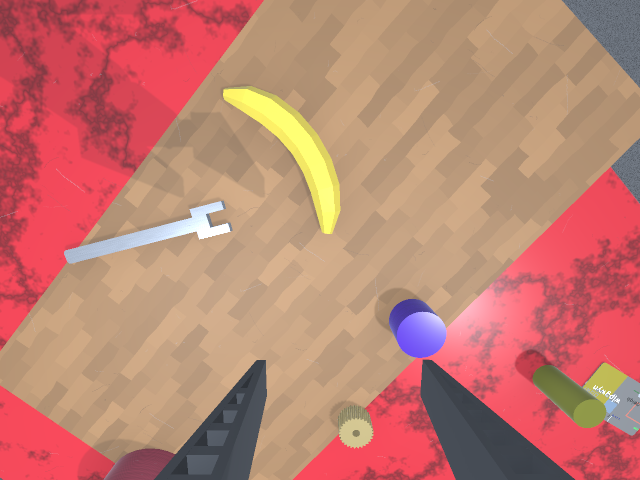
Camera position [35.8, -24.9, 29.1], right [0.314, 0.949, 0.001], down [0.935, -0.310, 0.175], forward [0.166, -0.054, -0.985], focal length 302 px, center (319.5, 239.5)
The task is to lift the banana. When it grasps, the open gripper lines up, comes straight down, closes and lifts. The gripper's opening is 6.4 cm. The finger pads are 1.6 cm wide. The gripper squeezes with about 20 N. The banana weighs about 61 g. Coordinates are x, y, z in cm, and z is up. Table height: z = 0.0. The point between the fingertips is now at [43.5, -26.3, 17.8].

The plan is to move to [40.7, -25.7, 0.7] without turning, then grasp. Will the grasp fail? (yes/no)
yes

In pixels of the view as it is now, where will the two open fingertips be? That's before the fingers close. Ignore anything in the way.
[294, 238] and [361, 238]
